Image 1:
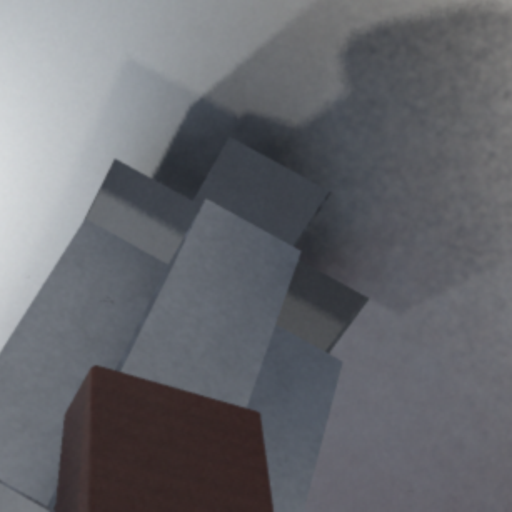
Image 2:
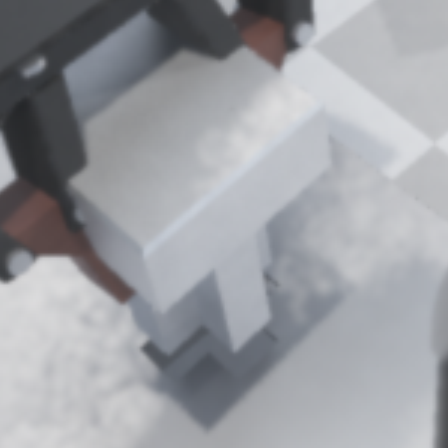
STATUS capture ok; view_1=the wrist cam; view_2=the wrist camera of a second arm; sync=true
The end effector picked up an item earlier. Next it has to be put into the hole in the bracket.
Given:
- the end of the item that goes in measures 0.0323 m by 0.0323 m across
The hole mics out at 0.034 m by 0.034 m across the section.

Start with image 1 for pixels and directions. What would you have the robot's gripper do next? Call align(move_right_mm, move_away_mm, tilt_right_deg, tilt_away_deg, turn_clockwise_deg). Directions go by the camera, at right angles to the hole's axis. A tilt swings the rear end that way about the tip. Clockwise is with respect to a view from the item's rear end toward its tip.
align(0.1, -0.1, 0, 0, 0)
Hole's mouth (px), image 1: [219, 264]
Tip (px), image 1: [196, 315]
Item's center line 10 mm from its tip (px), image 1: [170, 374]
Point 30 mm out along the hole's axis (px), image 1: [141, 442]
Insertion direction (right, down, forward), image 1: [0.30, -0.47, 0.83]
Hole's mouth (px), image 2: [210, 316]
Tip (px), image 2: [205, 295]
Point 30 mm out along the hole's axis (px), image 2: [192, 249]
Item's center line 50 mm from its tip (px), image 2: [172, 170]
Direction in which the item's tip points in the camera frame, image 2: [0.03, 0.67, 0.74]
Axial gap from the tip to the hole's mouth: 9.8 mm
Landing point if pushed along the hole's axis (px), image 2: [210, 316]
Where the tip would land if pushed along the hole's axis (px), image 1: [217, 264]
